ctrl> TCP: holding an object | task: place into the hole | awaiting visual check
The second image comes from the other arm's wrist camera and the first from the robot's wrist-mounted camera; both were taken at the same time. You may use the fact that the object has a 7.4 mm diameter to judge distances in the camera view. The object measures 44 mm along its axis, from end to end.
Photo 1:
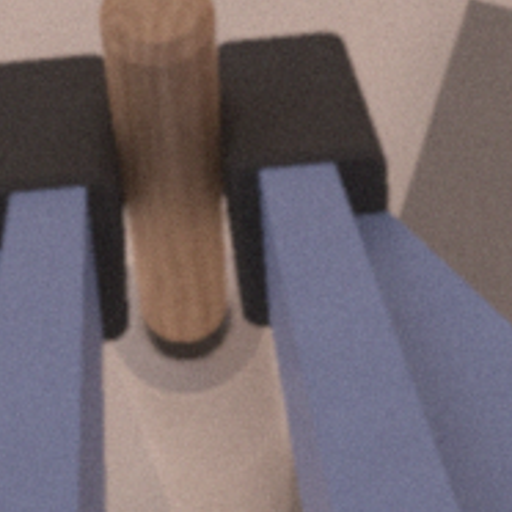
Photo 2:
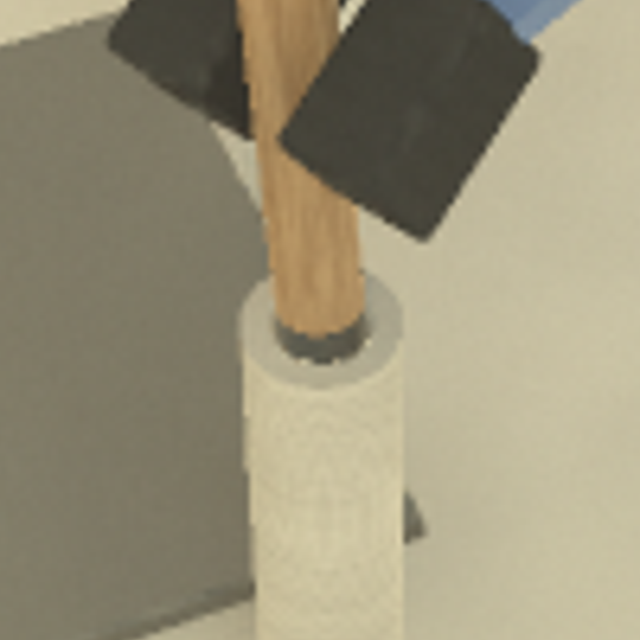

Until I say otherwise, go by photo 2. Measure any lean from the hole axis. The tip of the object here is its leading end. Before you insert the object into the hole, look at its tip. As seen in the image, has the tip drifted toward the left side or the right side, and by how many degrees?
The right side, 3 degrees

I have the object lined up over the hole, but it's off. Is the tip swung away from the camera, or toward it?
Toward the camera.

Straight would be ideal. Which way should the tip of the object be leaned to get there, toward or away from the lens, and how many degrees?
Away from the lens, 2°
